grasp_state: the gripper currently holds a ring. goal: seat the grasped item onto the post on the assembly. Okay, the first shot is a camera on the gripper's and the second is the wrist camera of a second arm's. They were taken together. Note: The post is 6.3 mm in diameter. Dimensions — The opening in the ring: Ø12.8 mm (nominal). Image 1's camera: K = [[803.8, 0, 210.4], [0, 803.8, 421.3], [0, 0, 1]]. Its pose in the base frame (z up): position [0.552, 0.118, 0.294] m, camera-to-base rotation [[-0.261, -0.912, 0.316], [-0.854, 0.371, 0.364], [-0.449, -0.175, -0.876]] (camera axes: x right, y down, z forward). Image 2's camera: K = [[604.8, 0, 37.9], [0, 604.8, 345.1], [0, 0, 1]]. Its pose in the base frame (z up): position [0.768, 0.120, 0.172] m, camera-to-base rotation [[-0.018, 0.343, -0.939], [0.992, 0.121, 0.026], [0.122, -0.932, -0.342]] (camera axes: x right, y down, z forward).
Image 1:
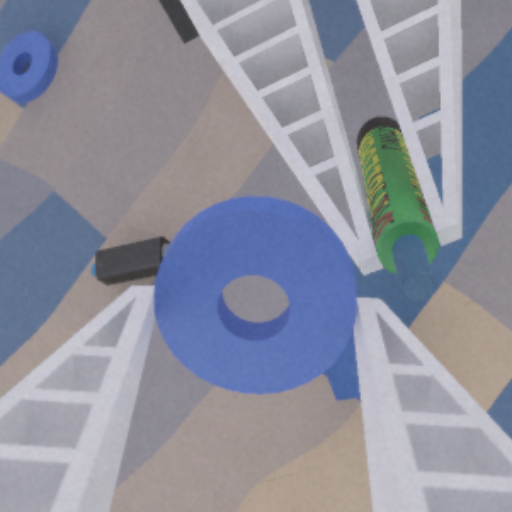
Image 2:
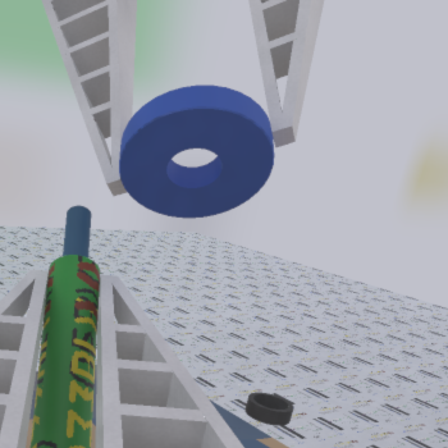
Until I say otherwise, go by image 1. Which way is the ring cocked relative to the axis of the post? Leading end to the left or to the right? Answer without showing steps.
Right
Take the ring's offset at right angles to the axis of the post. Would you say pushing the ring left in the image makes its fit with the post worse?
Yes
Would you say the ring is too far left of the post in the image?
Yes
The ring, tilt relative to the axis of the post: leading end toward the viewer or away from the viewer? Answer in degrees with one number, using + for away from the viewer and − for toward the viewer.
1
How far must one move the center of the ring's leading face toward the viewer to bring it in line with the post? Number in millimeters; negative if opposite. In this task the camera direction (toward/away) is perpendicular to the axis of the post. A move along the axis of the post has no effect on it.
-4.6
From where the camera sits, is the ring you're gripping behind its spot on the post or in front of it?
In front
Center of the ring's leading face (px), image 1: [257, 291]
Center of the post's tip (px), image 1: [417, 287]
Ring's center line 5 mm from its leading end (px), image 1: [254, 303]
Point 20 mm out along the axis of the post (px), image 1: [431, 341]
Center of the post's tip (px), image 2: [79, 212]
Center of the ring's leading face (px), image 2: [194, 169]
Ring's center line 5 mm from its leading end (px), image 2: [194, 153]
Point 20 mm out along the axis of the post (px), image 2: [83, 156]
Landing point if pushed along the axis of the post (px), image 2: [194, 182]
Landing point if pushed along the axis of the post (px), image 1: [258, 280]
